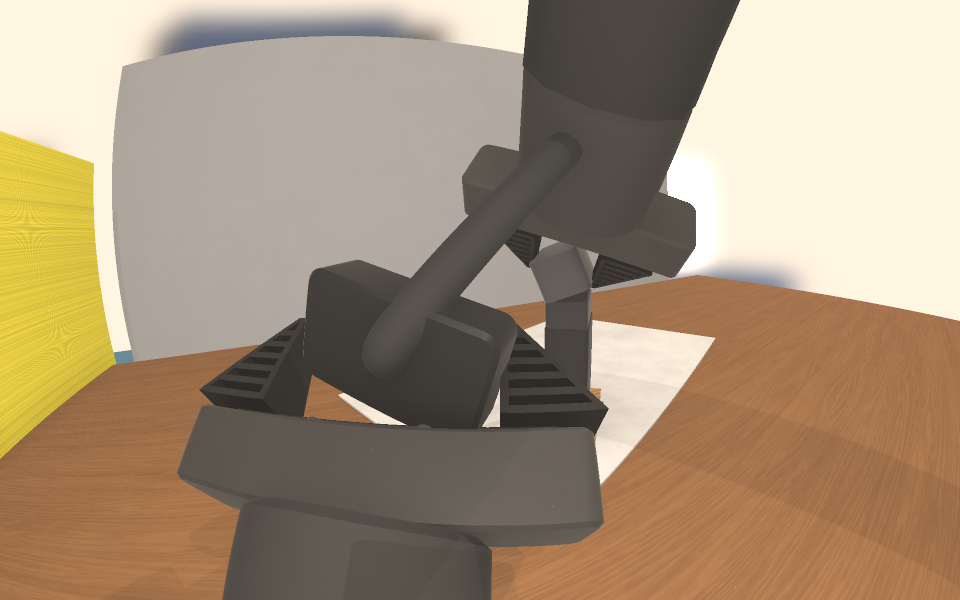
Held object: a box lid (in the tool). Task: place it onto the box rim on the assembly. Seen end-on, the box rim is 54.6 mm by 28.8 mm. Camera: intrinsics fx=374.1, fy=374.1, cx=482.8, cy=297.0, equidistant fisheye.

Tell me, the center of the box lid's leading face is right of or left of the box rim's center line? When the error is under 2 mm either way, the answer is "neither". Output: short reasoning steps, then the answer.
Bottom at (571, 284), box rim at (570, 294)
Gap along the axis ≈ 9.6 mm
Pushed straight on, it lands at (571, 298)
Its miss has a component of 1.6 px right
Scale that way ≈ 1.41 px/mm
Offset = 1.6 / 1.41 = 1.1 mm
Final answer: neither

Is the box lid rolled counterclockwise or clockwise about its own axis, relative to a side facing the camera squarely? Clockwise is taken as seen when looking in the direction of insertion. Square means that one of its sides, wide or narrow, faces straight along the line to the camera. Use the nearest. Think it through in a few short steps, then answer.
Across its bottom, its midline runs from (550, 291) to (593, 276)
Square to the camera, that would run from (550, 293) to (592, 275)
So it's rolled about 10° clockwise
Final answer: clockwise

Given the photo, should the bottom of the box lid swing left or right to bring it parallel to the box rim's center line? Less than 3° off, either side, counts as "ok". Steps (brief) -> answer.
Bottom at (571, 284)
20 mm back along its center line: (560, 257)
If it were straight, that would be at (570, 255)
The difference has a component of 10.3 px left
At about 1.47 px/mm, that's 10.3 / 1.47 = 7.0 mm
Its back end leans asin(7.0 / 20) = 20° that way, so its bottom points right
Final answer: left

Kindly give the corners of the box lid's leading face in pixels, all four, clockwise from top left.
(555, 280), (594, 266), (591, 288), (544, 305)

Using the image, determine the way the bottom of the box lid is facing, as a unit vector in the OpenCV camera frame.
[0.41, 0.90, 0.17]
